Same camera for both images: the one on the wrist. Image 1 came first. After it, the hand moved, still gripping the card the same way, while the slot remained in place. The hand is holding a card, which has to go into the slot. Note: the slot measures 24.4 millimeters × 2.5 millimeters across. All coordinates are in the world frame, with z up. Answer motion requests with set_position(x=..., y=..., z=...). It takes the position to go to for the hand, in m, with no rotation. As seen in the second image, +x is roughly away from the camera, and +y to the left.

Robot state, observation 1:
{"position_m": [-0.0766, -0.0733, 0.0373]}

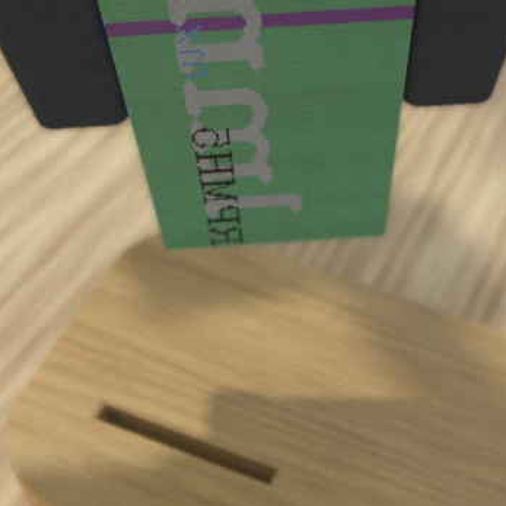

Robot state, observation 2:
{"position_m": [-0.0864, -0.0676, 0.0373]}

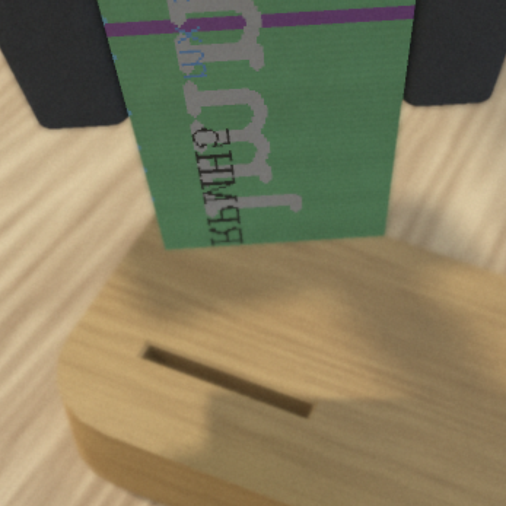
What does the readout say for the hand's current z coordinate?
0.0373 m
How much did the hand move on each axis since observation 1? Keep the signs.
[-0.0098, 0.0057, 0.0000]
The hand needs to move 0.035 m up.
set_position(x=-0.0864, y=-0.0676, z=0.0723)
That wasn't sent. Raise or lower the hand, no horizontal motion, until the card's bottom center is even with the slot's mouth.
set_position(x=-0.0864, y=-0.0676, z=0.0119)
